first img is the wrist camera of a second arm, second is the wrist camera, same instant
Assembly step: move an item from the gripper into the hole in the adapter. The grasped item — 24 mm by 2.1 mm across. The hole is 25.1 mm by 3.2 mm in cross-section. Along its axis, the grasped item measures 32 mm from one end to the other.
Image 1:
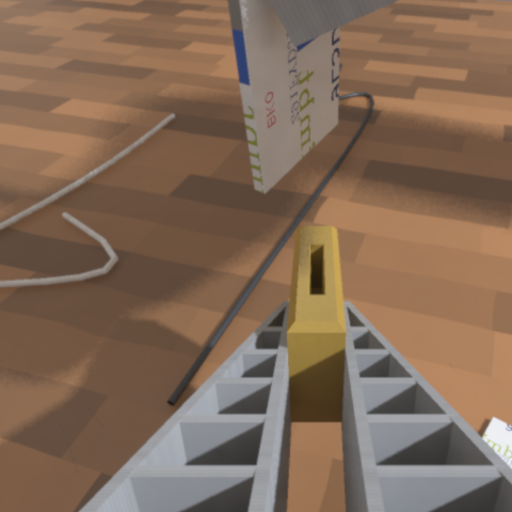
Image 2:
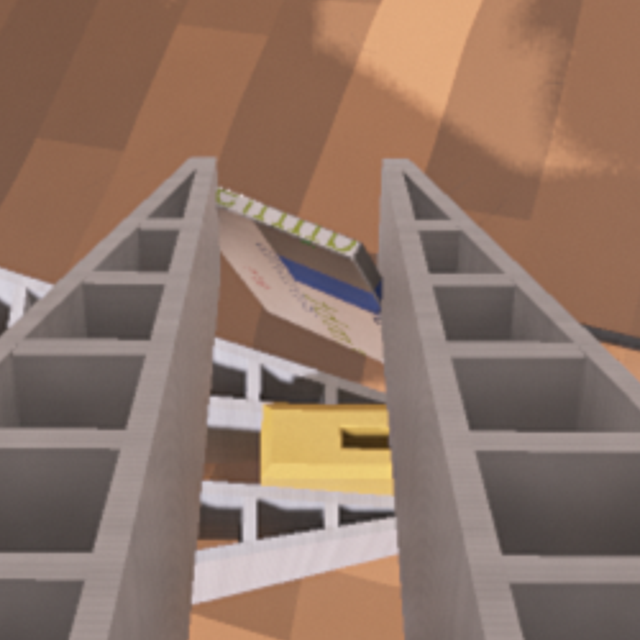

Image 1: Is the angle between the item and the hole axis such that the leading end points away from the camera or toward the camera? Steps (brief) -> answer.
If it were straight, the item would be seen about 75° from end-on
It's seen about 57° from end-on
Its back end leans 75 - 57 = 18° toward the camera, so its leading end points away from the camera
Answer: away

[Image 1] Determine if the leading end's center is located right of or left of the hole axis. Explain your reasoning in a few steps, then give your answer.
Leading end at (299, 155), hole at (316, 266)
Gap along the axis ≈ 28.5 mm
Pushed straight in, it lands at (302, 294)
Its miss has a component of 15.0 px left
Scale that way ≈ 4.5 px/mm
Offset = 15.0 / 4.5 = 3.3 mm
Answer: left

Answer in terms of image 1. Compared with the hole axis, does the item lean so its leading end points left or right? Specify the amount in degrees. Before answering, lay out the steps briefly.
Leading end at (299, 155)
10 mm back along its center line: (296, 99)
If it were straight, that would be at (297, 92)
The difference has a component of 1.4 px left
At about 6.15 px/mm, that's 1.4 / 6.15 = 0.2 mm
Its back end leans asin(0.2 / 10) = 1° that way, so its leading end points right
Answer: right, 1°

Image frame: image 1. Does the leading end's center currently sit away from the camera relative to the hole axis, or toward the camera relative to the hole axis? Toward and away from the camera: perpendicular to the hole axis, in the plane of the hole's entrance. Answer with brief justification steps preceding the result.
Image 1: leading end at (299, 155), hole at (316, 266)
Image 2: leading end at (347, 338), hole at (426, 438)
Let g be the gap along the axis, d the offset away from image 1's camera, and s the offset to the right in image 1
s ≈ -3.3 mm
In image 1 it looks 19.5 mm out along the axis: 0.89 g + 0.46 d + 0.01 s = 19.5
In image 2 it looks -13.1 mm across the axis (right is positive): 0.94 d + 0.33 s = -13.1
Solving: g = 28.6 mm, d = -12.8 mm
Answer: toward

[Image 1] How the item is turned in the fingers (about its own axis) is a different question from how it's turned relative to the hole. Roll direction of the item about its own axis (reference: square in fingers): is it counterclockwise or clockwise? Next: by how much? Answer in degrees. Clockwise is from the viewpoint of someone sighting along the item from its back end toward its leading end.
clockwise, 32°

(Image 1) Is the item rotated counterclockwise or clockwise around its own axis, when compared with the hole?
clockwise

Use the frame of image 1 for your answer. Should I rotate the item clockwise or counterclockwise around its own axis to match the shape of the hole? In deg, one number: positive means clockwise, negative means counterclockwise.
-31
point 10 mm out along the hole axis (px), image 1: (316, 226)
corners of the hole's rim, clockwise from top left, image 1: (310, 244), (323, 244), (324, 294), (309, 294)
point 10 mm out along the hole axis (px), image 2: (433, 413)
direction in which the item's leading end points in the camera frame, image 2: [0.31, 0.49, 0.81]
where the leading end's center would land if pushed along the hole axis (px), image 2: (339, 417)
